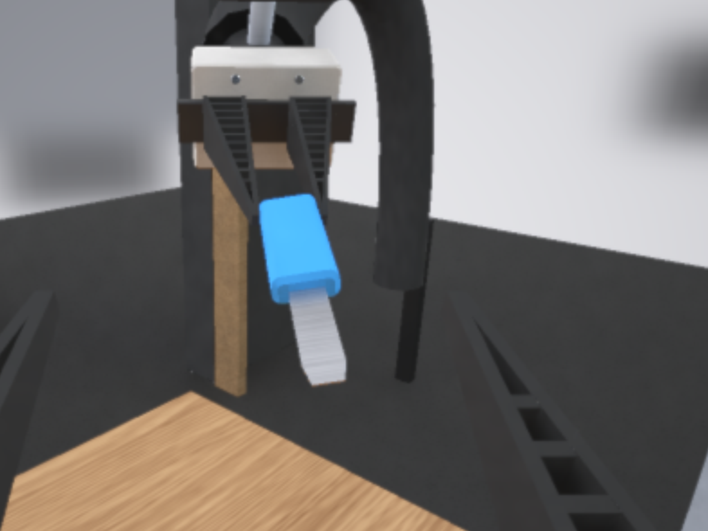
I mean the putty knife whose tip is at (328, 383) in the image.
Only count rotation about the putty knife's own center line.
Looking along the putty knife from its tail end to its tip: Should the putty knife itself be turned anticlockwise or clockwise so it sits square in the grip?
Anticlockwise
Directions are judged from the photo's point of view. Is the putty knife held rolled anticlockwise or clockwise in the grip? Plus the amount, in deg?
Anticlockwise, 9 degrees
